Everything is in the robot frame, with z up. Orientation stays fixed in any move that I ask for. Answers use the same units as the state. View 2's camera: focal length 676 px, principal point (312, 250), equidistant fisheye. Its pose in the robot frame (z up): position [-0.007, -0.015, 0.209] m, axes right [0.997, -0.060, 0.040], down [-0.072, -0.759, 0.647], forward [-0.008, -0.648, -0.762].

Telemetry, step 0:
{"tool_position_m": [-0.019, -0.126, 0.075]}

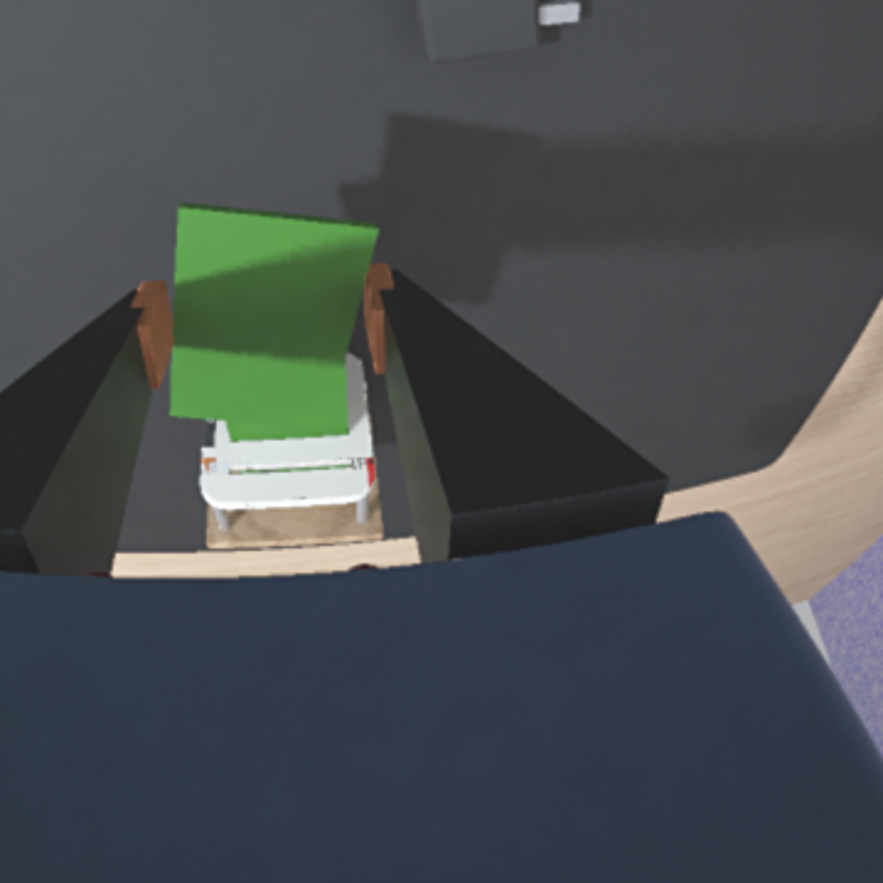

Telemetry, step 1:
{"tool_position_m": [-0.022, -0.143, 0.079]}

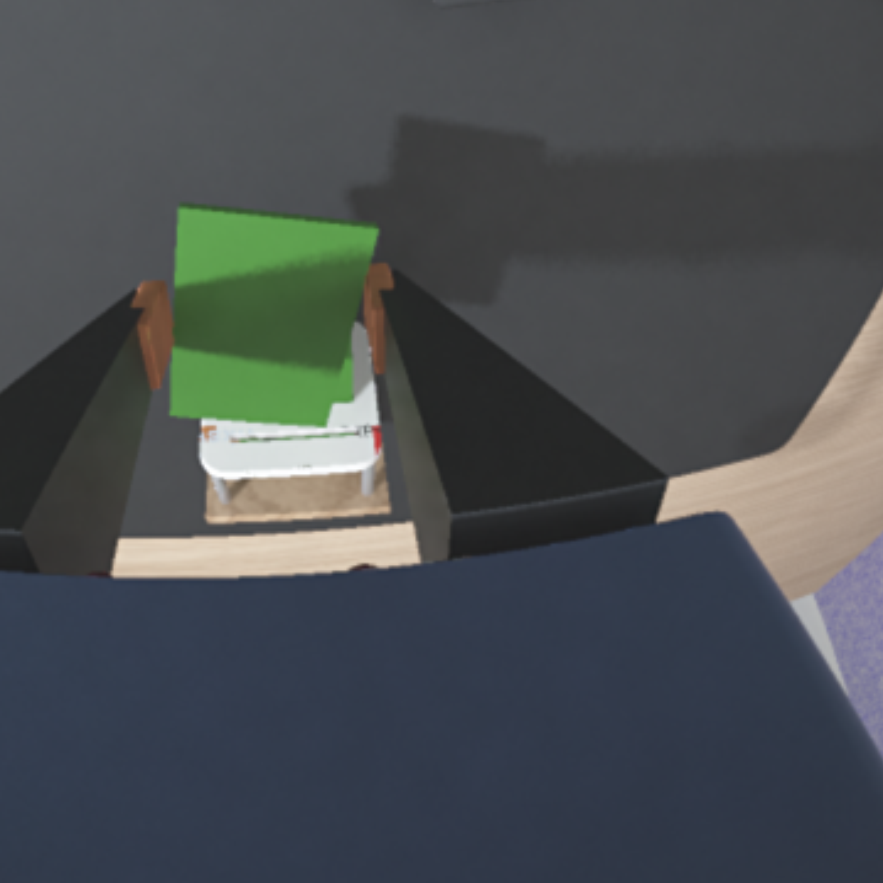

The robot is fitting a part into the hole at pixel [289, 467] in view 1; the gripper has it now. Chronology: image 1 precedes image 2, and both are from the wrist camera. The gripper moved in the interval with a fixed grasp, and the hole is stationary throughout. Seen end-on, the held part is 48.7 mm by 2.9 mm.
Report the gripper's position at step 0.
[-0.019, -0.126, 0.075]

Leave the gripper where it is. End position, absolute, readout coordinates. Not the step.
[-0.022, -0.143, 0.079]
